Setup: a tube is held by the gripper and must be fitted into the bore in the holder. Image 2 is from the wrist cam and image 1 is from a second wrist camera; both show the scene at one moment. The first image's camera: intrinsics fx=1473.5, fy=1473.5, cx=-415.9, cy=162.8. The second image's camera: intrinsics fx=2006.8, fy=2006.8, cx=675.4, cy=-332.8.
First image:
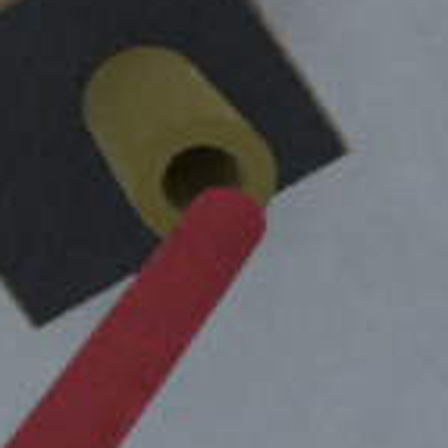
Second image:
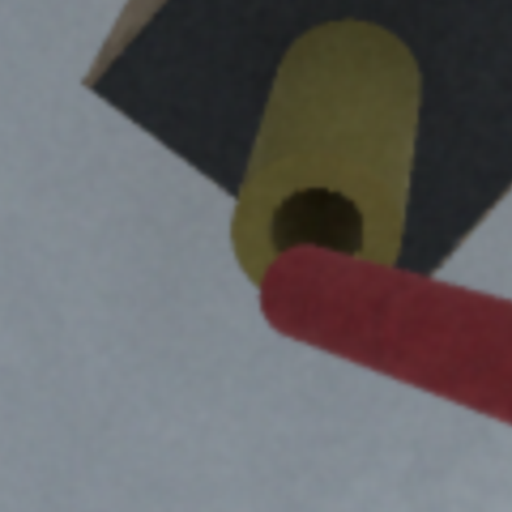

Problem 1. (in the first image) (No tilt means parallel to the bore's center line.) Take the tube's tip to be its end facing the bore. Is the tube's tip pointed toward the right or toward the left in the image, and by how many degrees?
Toward the right, 29.8°

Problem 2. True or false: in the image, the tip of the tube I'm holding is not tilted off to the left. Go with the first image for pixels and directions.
True

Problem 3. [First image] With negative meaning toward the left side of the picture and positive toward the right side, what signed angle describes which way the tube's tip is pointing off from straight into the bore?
+29.8°

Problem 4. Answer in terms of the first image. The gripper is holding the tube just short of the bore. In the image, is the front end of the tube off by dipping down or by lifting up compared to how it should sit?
up

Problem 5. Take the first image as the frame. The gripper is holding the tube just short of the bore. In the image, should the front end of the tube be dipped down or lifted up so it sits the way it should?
down

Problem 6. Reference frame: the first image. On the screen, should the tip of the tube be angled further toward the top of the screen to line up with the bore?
No
